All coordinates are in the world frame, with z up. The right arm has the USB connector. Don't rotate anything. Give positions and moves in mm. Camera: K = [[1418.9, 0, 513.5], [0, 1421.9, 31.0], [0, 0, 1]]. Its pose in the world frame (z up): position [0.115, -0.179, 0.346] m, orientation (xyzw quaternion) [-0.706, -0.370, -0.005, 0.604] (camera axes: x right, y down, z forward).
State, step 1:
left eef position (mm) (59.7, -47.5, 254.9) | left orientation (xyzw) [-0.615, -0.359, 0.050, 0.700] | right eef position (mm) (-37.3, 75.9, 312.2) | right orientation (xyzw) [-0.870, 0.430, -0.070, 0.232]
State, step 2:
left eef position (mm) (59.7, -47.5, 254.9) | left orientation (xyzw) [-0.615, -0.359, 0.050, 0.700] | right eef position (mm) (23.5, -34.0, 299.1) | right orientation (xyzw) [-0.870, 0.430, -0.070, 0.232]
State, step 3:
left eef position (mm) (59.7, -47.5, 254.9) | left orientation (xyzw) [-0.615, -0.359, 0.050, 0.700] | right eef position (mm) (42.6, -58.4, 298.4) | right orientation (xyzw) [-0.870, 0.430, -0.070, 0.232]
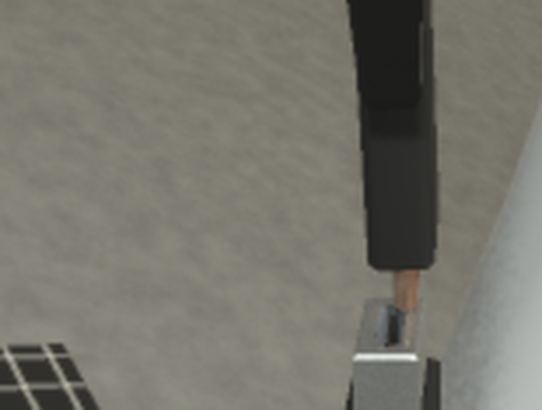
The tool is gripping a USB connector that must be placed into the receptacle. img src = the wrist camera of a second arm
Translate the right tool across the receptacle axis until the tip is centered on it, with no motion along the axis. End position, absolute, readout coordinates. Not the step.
(45.5, -64.5, 297.7)

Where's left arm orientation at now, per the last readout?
[-0.615, -0.359, 0.050, 0.700]
